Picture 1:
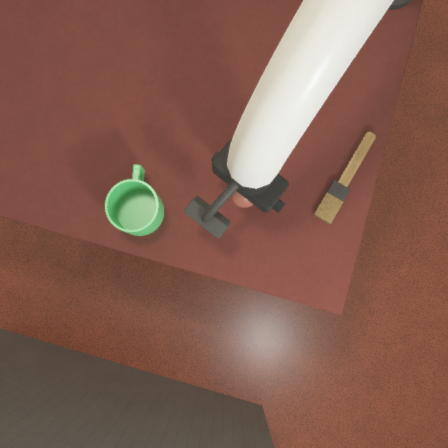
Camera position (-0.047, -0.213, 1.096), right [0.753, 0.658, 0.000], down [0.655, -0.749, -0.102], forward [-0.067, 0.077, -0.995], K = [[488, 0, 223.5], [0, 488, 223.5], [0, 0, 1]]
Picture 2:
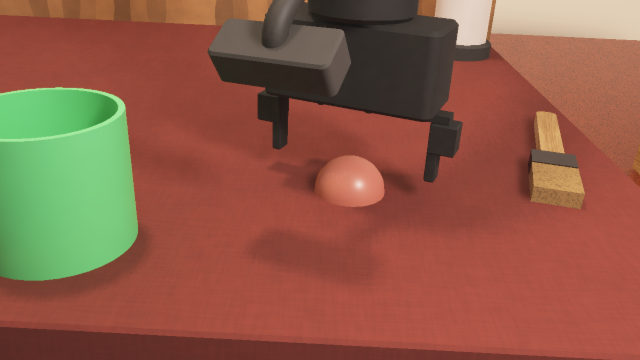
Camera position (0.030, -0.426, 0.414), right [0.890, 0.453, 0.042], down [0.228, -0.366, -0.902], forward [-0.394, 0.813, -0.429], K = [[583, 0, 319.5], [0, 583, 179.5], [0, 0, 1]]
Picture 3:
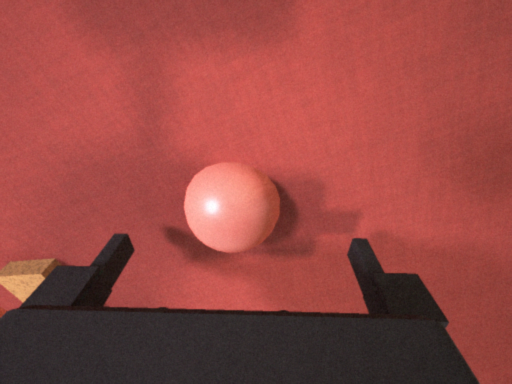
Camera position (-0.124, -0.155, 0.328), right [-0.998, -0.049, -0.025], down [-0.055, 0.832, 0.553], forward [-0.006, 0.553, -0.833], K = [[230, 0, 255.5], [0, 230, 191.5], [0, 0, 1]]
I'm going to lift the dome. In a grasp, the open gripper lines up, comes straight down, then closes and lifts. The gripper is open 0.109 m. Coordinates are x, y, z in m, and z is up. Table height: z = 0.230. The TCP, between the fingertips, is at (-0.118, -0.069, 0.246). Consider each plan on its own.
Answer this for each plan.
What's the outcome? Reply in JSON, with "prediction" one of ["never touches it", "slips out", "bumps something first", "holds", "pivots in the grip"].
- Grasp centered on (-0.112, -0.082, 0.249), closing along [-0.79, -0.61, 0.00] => {"prediction": "slips out"}
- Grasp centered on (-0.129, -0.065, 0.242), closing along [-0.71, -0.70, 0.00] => {"prediction": "slips out"}
